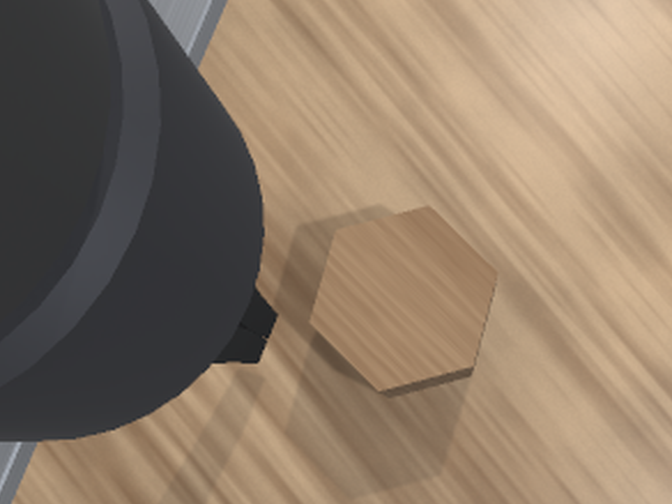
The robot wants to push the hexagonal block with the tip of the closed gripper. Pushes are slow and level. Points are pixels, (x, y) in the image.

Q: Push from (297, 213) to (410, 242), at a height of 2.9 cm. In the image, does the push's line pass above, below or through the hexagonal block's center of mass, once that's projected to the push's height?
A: Above it

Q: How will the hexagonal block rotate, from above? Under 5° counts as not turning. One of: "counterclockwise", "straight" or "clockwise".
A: clockwise
